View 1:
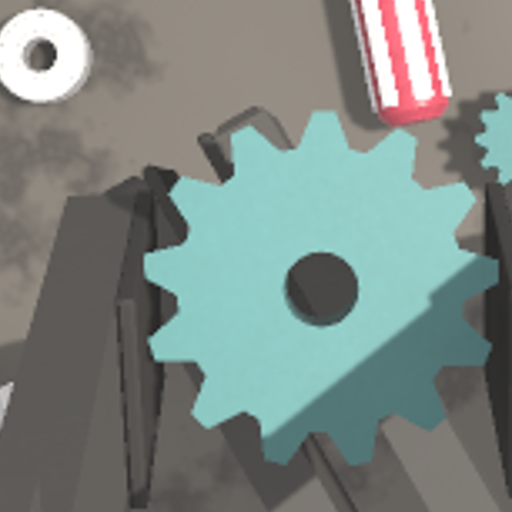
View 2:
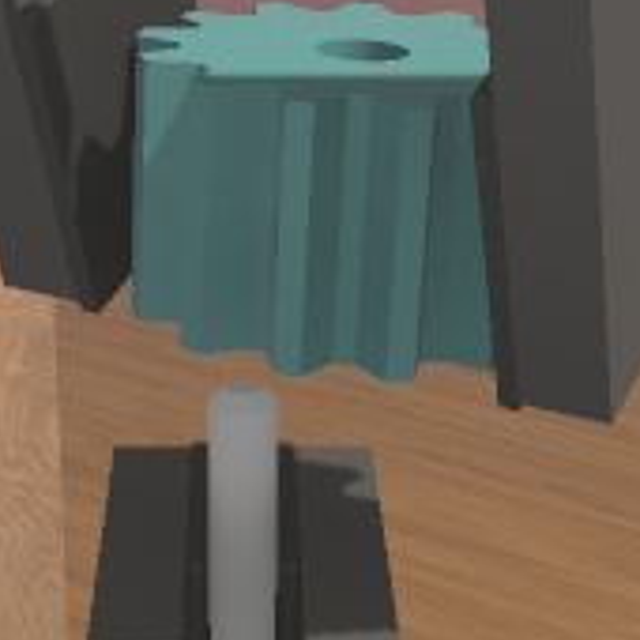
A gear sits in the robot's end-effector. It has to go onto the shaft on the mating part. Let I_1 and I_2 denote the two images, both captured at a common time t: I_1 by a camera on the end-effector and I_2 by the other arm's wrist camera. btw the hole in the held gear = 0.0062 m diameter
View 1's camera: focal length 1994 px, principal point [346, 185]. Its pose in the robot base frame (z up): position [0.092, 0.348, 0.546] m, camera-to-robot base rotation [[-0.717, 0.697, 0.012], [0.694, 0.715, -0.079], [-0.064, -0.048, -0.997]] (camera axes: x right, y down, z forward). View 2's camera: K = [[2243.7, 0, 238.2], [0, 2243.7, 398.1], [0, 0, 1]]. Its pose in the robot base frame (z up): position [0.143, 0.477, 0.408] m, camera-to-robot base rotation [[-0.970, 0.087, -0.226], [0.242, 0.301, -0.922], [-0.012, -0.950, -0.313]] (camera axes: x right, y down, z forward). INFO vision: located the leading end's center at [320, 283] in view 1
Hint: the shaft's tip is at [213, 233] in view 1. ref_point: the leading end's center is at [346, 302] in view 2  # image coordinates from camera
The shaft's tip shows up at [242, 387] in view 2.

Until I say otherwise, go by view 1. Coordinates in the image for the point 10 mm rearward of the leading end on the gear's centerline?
[320, 286]
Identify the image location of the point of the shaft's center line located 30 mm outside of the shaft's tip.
[177, 236]
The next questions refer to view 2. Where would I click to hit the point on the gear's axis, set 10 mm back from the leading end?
[355, 157]
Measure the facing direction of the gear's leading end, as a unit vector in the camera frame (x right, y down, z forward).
[-0.04, 0.93, 0.37]
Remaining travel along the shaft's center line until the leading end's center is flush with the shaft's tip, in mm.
9 mm
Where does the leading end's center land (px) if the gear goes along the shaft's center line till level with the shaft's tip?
[344, 433]
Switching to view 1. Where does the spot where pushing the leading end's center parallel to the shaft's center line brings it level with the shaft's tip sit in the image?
[325, 280]
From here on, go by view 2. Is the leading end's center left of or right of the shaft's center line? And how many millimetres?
7 mm right
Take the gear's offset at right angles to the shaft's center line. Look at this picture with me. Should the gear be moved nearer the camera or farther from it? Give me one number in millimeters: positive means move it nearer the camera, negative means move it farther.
-9 mm
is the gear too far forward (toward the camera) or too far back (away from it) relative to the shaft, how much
too far forward, 9 mm
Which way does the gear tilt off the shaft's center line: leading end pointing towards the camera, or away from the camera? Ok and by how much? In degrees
1.1 deg away
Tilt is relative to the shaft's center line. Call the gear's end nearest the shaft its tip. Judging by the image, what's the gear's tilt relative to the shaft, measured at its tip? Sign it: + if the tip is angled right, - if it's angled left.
-2.4°
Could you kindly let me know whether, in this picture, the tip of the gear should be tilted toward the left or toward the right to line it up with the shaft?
The tip should be tilted toward the right.
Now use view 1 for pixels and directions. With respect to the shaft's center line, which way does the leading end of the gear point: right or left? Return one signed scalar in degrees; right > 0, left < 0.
-2.6
